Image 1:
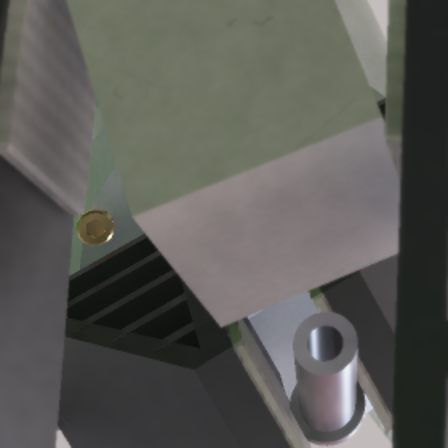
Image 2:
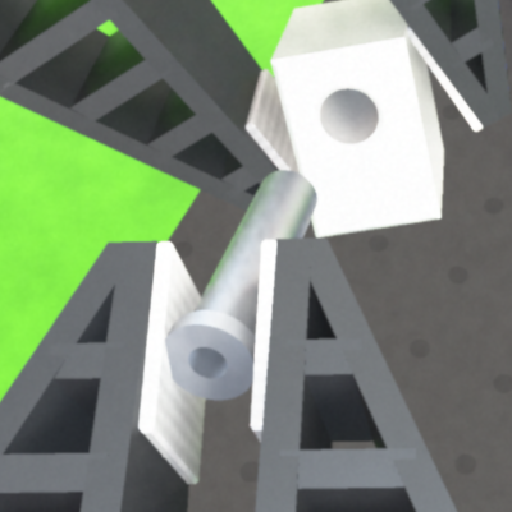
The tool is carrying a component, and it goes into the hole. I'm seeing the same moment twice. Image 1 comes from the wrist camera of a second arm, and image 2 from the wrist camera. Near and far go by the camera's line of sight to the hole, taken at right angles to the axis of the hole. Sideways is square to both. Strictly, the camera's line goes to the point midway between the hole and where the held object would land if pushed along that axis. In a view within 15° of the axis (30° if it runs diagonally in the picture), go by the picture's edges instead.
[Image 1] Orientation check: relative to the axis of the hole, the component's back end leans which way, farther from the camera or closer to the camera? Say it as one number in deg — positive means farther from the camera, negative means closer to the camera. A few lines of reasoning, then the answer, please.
Tip at (325, 343)
20 mm back along its center line: (327, 391)
If it were straight, that would be at (358, 396)
The difference has a component of 20.8 px farther from the camera
At about 8.93 px/mm, that's 20.8 / 8.93 = 2.3 mm
Its back end leans asin(2.3 / 20) = 7° that way, so its tip points closer to the camera
=> 7

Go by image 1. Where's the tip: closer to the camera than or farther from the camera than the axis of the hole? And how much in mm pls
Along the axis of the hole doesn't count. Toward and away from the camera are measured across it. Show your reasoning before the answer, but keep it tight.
Image 1: tip at (325, 343), hole at (286, 191)
Image 2: tip at (289, 195), hole at (348, 118)
Let g be the gap along the axis, d the offset away from image 1's camera, and s the offset to the right in image 1
s ≈ -3.6 mm
In image 1 it looks 14.6 mm out along the axis: 0.43 g - 0.9 d - 0.03 s = 14.6
In image 2 it looks 9.3 mm out along the axis: 0.36 g + 0.9 d - 0.25 s = 9.3
Solving: g = 29.0 mm, d = -2.3 mm
=> 2.3 mm closer

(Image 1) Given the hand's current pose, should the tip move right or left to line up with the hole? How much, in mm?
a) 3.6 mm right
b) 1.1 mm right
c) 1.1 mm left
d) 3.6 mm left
a

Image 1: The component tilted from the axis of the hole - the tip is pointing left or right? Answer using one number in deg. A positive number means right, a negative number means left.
7
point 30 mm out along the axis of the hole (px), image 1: (348, 306)
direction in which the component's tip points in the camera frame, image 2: [0.14, -0.57, 0.81]
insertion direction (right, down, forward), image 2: [0.01, -0.47, 0.88]
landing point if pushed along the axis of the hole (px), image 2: (318, 101)
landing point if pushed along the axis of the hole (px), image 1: (259, 238)

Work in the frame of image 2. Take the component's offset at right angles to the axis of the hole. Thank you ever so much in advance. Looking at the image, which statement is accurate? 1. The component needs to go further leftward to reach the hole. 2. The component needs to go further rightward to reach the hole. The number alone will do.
2
